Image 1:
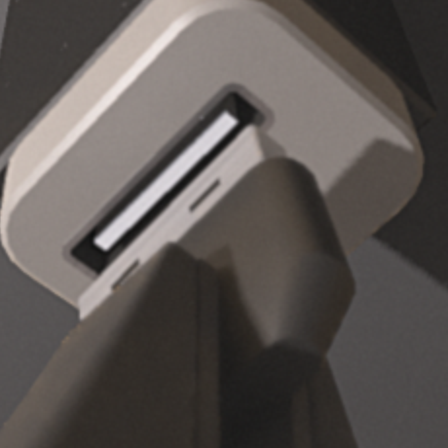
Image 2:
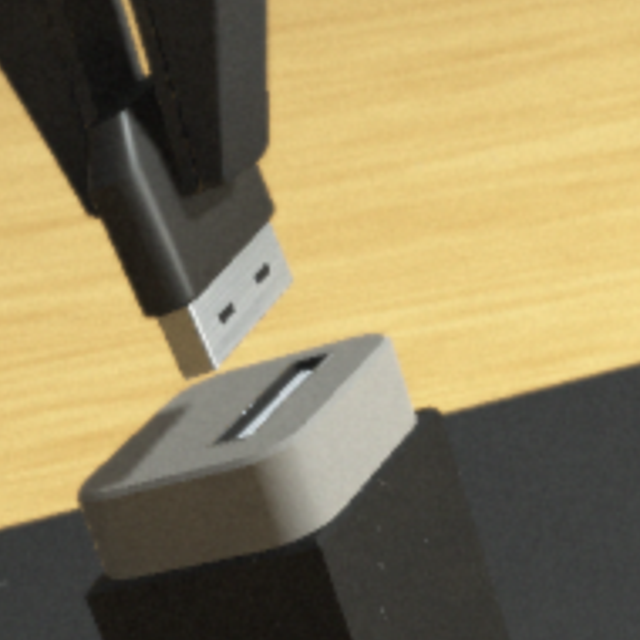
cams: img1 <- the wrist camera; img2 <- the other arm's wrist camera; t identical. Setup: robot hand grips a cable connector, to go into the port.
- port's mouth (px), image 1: (164, 187)
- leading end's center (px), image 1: (178, 227)
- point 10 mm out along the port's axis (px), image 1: (166, 235)
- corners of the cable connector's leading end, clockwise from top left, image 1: (251, 121), (288, 150), (112, 323), (76, 299)
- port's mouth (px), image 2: (272, 398)
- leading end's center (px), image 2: (240, 329)
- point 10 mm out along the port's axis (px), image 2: (247, 326)
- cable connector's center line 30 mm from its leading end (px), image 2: (147, 109)
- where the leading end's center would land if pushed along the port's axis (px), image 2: (265, 403)
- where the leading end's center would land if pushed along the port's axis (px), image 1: (175, 178)

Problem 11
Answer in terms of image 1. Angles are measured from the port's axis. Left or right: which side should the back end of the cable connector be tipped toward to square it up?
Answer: Left

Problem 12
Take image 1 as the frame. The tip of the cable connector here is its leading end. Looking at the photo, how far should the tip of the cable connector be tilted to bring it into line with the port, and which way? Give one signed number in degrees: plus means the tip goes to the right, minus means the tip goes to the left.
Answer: 4°

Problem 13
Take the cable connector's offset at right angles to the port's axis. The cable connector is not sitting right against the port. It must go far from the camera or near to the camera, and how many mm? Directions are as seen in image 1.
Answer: Far from the camera, by 1.2 mm.

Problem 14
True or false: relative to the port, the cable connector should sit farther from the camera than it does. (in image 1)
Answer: True

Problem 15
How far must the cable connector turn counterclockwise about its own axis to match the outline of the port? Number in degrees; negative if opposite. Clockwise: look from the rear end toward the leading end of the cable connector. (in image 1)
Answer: 0

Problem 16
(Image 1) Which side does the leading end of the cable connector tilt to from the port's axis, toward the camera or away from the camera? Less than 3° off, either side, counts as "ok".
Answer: ok
